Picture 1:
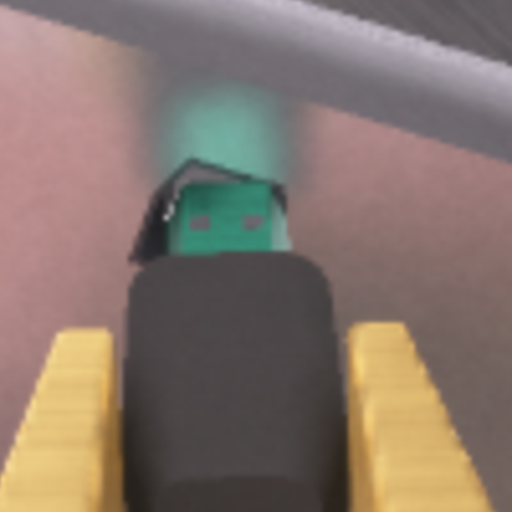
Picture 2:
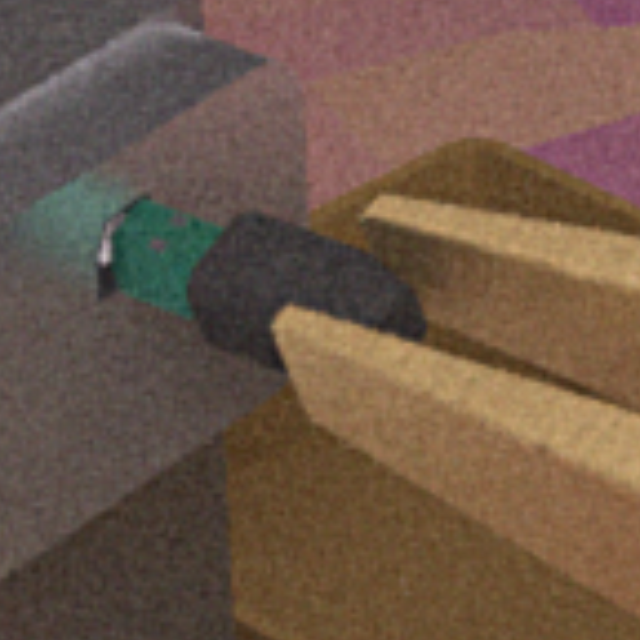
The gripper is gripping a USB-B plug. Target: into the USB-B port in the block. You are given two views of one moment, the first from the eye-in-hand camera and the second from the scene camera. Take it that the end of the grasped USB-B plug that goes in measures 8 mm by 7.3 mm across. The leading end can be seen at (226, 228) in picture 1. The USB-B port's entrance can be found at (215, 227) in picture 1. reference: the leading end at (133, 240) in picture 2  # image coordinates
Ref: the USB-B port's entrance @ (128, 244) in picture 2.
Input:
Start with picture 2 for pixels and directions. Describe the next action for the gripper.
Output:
Twist the USB-B plug 21 degrees clockwise, as seen from its back end. Move the USB-B plug 1 mm toward the bottom of the picture. Then push it straight in.
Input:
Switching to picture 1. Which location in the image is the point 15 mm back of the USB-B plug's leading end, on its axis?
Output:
(231, 353)
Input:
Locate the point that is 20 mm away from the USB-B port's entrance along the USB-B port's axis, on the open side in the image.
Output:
(220, 398)
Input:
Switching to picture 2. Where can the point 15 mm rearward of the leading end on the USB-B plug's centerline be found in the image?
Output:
(252, 285)
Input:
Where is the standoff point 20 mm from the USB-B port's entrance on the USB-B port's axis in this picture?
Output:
(286, 304)
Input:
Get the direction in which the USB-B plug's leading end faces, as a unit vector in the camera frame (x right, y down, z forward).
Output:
[-0.84, -0.29, 0.45]
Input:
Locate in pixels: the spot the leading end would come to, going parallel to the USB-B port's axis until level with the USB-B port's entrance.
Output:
(132, 240)
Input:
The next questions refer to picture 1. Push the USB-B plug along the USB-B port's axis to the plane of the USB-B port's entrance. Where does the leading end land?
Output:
(226, 227)
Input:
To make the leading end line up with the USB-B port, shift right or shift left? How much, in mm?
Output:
left, 1 mm
